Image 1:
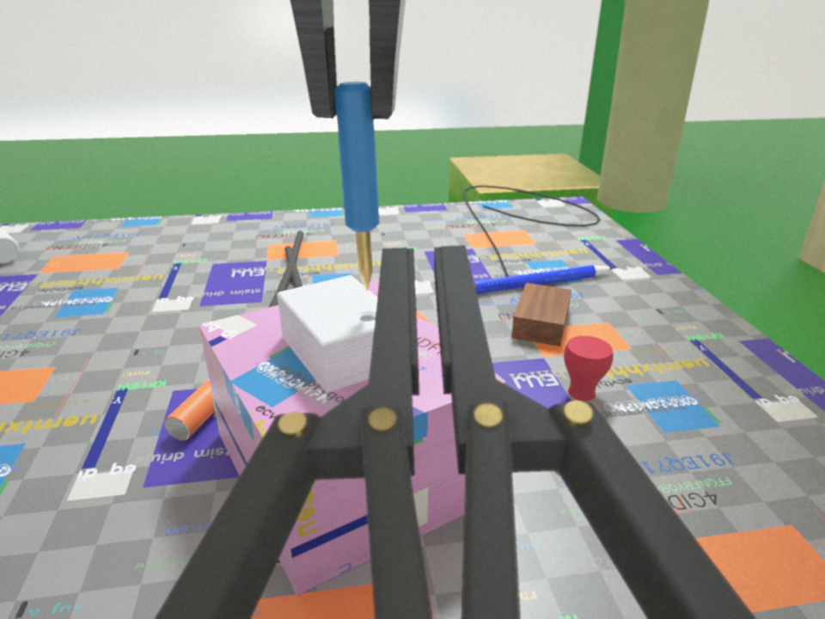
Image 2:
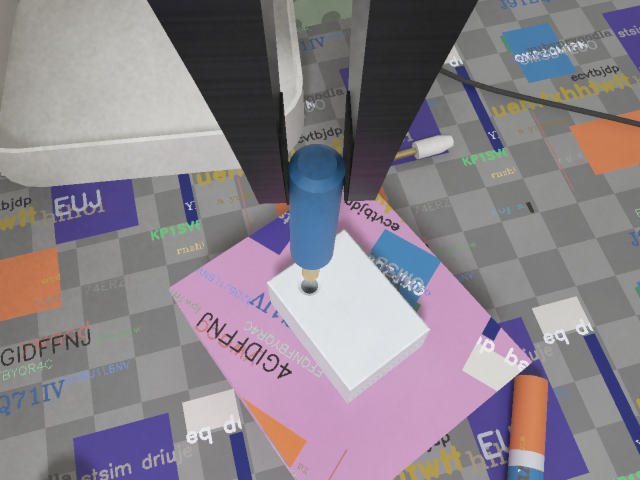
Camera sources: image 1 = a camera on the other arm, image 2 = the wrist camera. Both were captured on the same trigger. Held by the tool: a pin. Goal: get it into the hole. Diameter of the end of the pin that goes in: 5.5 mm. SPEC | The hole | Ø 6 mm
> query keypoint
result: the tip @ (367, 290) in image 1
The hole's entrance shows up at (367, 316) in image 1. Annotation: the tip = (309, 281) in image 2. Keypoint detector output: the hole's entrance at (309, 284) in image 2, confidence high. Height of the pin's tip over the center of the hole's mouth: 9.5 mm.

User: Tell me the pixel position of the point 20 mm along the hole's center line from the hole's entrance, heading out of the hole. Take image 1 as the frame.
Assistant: (365, 269)
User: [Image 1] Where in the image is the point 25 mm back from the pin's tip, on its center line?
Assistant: (362, 228)
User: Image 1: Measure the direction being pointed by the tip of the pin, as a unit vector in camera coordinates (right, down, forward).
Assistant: [0.03, 0.90, 0.44]
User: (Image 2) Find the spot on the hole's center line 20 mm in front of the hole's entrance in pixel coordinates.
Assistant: (308, 260)
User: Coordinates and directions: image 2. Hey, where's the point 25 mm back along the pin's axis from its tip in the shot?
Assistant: (311, 252)
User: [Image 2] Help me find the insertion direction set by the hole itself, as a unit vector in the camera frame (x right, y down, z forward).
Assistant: [0.00, 0.44, 0.90]
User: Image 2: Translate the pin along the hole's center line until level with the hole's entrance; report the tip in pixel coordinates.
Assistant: (310, 292)
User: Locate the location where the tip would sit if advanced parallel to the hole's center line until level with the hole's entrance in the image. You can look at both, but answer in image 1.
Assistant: (367, 312)
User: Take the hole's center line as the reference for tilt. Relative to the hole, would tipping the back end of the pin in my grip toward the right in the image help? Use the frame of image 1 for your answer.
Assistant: Yes
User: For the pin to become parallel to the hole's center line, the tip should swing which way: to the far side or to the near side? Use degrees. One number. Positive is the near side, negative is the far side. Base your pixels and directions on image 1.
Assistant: -2
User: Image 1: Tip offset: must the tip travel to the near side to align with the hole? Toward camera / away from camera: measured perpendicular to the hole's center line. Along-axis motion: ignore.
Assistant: yes
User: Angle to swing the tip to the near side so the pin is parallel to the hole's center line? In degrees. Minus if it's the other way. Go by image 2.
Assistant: 2
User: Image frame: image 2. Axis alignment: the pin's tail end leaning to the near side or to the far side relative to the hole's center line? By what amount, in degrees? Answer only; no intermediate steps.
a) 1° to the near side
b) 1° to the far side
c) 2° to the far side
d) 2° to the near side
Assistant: d
